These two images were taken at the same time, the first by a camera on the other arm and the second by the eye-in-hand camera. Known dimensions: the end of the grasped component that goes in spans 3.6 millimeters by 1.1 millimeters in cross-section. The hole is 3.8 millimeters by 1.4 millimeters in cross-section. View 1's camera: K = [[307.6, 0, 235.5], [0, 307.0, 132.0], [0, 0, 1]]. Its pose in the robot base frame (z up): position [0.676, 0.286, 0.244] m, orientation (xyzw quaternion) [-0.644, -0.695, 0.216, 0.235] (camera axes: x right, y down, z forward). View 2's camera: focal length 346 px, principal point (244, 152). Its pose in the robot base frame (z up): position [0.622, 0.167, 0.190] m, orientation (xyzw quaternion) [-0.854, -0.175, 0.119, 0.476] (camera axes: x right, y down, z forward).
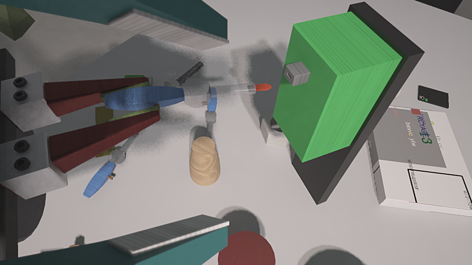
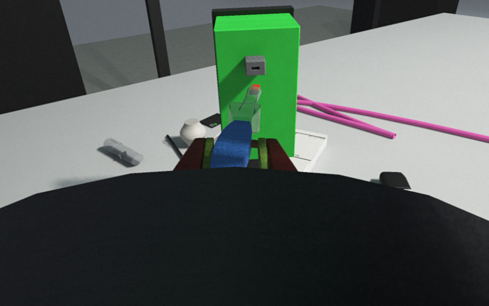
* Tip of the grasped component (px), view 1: (271, 86)
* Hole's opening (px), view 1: (288, 75)
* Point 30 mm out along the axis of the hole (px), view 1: (232, 90)
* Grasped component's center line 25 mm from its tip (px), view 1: (221, 91)
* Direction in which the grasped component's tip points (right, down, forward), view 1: [0.97, -0.12, 0.21]
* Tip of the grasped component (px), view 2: (256, 84)
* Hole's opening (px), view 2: (255, 68)
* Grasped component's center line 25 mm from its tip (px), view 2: (249, 105)
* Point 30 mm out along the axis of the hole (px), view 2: (260, 92)
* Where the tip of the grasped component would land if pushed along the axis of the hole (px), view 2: (255, 77)
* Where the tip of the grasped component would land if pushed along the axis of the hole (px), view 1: (287, 82)
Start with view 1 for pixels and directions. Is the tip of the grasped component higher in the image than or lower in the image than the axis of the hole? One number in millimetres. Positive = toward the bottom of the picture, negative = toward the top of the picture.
+2.8
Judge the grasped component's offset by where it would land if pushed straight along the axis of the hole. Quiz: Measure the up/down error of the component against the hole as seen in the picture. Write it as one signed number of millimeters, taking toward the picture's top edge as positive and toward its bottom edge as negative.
-2.8 mm
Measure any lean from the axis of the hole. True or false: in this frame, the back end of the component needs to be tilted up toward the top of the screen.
False
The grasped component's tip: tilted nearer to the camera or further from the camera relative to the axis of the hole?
Nearer
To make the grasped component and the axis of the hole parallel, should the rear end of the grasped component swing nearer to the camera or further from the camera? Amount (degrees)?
5° nearer
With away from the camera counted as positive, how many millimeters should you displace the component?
-3.5 mm
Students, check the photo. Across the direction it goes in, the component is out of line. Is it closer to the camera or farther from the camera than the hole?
Farther
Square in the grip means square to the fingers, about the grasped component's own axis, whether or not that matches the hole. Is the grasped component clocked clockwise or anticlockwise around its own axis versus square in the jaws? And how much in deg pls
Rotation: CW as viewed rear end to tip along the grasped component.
Unclear from this view: probably between 6° clockwise and 25° anticlockwise. A closer look or another angle would help.
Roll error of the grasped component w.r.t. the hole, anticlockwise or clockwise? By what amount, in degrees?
Unclear from this view: somewhere between 20° clockwise and 11° anticlockwise. I'd look again from closer, or from another side.
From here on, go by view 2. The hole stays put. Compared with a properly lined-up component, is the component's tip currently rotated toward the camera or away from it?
The tip is rotated 4° away from the camera.
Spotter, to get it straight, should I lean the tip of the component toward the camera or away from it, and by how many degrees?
Toward the camera, 4°
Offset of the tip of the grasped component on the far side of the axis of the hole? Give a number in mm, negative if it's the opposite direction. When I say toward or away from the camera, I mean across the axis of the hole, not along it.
+4.4
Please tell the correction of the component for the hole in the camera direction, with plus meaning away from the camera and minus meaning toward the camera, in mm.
-4.4 mm
